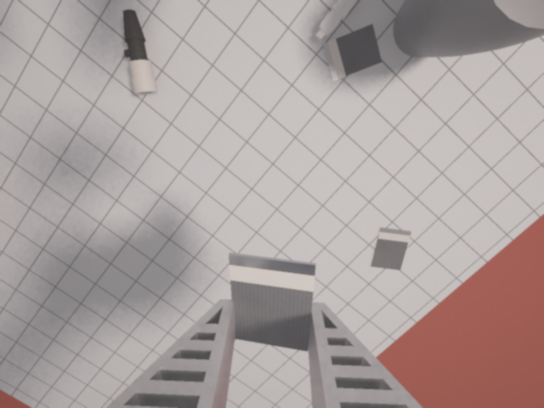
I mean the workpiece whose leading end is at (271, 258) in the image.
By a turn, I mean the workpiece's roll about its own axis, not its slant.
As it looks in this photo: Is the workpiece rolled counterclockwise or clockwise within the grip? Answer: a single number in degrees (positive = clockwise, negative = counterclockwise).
9
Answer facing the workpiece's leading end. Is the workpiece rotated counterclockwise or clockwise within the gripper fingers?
clockwise
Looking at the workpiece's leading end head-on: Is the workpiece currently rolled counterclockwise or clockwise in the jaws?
clockwise
